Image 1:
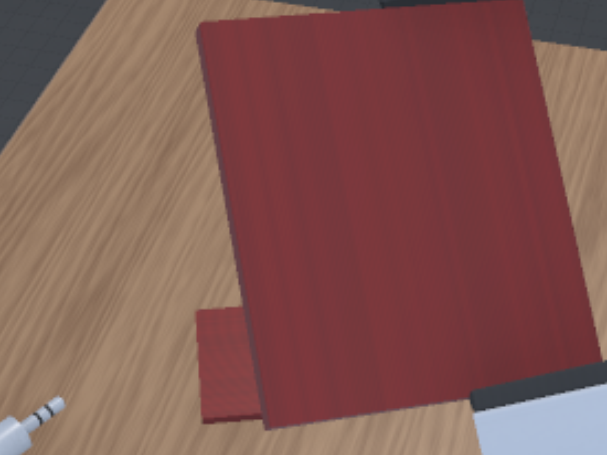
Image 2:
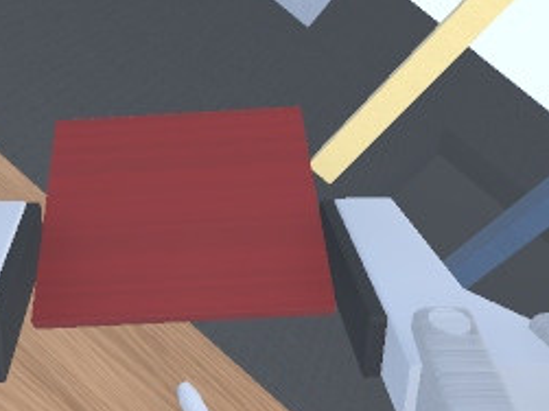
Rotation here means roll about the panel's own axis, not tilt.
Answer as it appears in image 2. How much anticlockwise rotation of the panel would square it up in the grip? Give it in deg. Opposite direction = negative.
-4
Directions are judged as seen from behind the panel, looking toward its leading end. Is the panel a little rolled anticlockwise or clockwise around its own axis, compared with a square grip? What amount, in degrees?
Anticlockwise, 4 deg
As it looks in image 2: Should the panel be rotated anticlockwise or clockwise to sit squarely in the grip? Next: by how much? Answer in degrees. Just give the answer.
Clockwise, 4 deg
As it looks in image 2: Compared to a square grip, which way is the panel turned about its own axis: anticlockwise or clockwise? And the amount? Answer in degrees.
Anticlockwise, 4 deg
